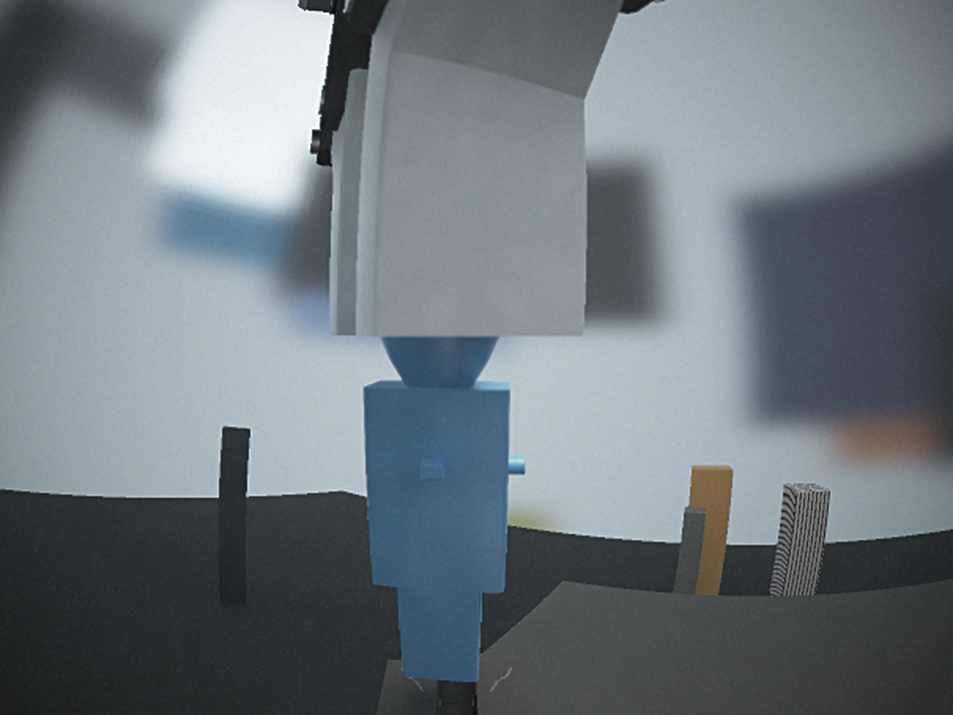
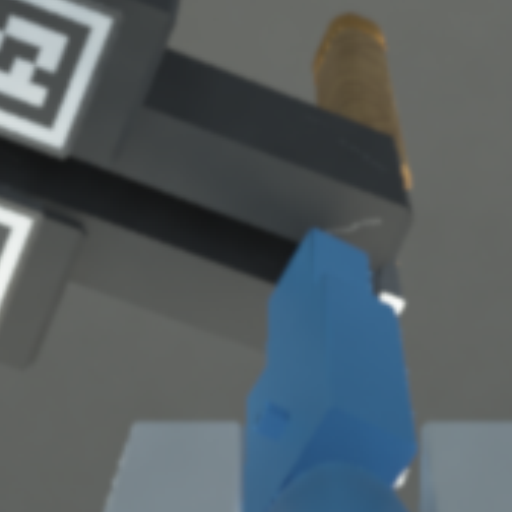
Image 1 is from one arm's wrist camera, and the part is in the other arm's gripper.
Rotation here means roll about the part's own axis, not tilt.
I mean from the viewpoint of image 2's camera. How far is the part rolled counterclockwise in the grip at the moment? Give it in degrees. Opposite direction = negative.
-28
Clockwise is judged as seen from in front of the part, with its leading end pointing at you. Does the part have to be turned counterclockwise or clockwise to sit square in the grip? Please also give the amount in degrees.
28° clockwise
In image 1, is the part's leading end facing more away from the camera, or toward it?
away
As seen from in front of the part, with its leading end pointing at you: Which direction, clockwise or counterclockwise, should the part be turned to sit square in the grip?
clockwise
